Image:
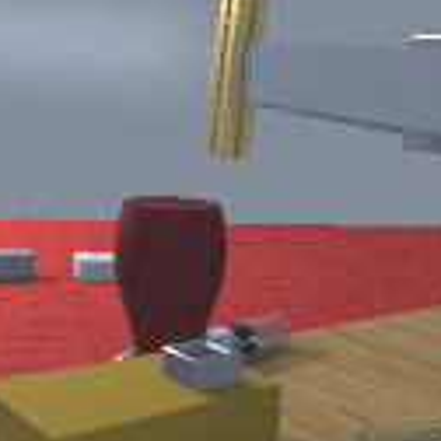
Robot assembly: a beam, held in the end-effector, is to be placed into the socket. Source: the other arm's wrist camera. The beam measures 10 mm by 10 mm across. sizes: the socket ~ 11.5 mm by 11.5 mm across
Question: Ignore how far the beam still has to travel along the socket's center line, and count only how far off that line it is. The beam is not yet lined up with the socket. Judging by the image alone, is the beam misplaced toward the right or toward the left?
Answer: Toward the right
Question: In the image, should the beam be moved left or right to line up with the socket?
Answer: Left
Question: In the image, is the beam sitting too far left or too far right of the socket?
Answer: Right
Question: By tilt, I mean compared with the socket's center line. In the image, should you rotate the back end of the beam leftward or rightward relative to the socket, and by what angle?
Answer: Leftward, 2°
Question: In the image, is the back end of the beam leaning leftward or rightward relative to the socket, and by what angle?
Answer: Rightward, 2°
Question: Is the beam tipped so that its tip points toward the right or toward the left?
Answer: Its tip points toward the left.
